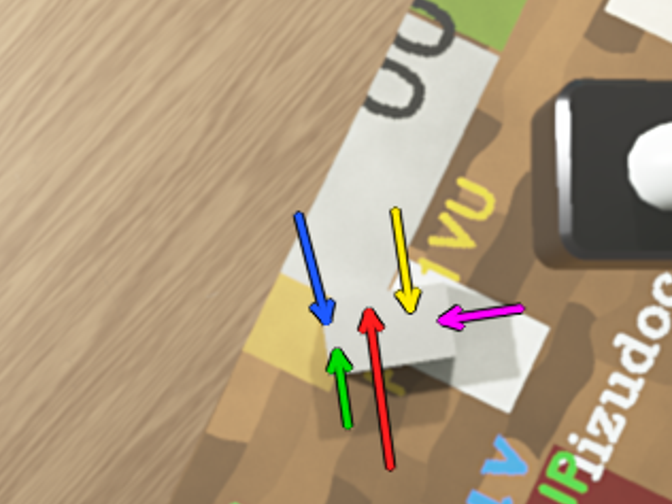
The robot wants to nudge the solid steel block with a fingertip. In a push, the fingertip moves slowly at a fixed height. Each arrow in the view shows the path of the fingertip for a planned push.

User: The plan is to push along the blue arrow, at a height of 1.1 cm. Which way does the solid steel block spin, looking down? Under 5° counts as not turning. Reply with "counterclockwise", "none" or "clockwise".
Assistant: counterclockwise
